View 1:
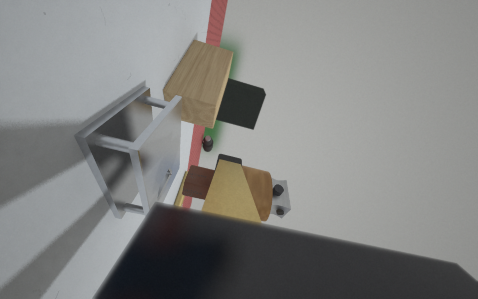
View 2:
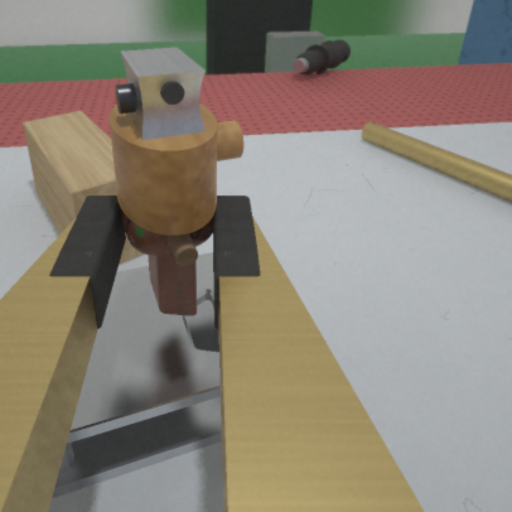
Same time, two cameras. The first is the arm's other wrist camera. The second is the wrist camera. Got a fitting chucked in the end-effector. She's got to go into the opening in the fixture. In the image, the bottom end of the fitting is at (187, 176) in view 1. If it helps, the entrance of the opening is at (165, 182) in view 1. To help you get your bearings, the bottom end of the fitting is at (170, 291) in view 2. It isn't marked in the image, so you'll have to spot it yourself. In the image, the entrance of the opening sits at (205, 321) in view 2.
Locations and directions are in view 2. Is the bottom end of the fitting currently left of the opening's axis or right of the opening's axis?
left
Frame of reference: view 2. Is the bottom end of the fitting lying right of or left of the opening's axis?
left
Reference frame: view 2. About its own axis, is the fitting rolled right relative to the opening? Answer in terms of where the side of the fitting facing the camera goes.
yes
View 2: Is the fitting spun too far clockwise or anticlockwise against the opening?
anticlockwise
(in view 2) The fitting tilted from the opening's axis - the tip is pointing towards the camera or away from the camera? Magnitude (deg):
0 deg
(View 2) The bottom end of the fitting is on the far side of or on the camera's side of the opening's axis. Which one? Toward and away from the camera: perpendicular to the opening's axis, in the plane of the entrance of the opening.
camera's side
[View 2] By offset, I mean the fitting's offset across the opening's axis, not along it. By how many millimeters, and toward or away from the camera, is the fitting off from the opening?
1.7 mm toward the camera.
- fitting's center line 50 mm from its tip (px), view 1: (261, 193)
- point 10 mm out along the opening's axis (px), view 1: (180, 185)
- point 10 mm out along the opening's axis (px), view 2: (205, 296)
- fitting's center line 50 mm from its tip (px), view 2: (162, 129)
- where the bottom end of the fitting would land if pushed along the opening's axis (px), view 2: (172, 327)
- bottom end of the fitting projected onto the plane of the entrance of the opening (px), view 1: (164, 171)
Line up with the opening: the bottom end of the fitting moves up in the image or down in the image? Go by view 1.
down
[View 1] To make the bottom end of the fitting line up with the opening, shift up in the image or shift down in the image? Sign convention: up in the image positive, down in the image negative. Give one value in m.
-0.0062
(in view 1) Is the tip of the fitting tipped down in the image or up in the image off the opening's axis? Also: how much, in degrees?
0 deg
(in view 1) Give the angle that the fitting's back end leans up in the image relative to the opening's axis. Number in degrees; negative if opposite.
0
